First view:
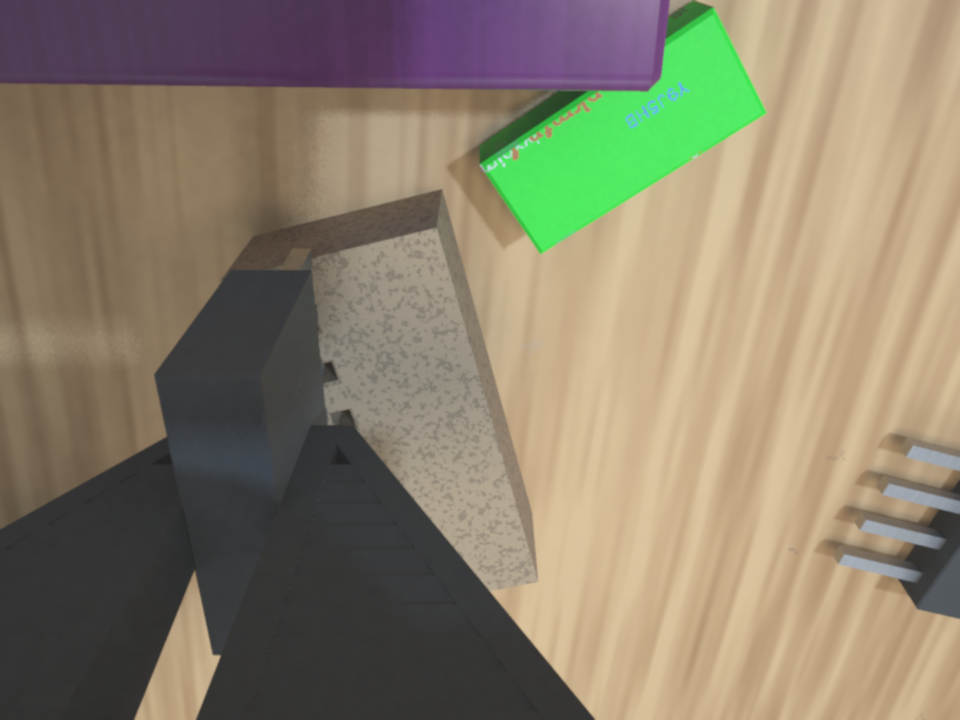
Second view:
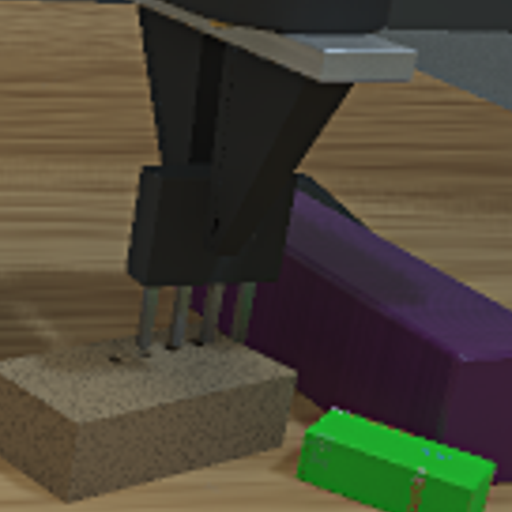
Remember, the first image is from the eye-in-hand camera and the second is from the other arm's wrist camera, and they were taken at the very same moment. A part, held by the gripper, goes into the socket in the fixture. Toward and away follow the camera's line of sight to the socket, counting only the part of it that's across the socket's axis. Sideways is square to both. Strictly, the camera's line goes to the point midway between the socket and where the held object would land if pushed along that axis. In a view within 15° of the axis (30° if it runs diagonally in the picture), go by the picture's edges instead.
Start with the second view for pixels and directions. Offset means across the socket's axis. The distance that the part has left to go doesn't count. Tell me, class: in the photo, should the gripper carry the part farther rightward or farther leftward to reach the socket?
It should carry it farther leftward.

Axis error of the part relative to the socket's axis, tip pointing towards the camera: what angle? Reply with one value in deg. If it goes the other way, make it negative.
0

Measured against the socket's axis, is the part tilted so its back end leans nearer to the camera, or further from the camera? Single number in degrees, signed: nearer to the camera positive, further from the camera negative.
0

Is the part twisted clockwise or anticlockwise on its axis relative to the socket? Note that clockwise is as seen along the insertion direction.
Clockwise

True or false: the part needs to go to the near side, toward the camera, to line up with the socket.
True

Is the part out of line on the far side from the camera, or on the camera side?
On the far side from the camera, 7.0 mm.

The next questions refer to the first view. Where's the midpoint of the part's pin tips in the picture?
(311, 339)

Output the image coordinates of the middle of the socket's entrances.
(333, 398)

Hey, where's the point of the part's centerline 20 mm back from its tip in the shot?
(280, 416)

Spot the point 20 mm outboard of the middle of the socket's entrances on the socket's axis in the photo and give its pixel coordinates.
(307, 481)

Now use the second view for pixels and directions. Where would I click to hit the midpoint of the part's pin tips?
(190, 343)

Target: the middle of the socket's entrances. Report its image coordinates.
(157, 350)

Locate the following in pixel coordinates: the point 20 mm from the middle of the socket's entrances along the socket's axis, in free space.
(171, 265)

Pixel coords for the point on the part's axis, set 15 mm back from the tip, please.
(201, 280)

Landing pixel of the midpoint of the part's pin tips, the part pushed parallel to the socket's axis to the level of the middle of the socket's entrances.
(190, 343)

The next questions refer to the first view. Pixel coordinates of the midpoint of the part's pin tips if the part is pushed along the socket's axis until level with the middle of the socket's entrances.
(311, 339)

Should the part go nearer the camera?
No

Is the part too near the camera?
Yes

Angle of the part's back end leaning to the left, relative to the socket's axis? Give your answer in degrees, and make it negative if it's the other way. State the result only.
0
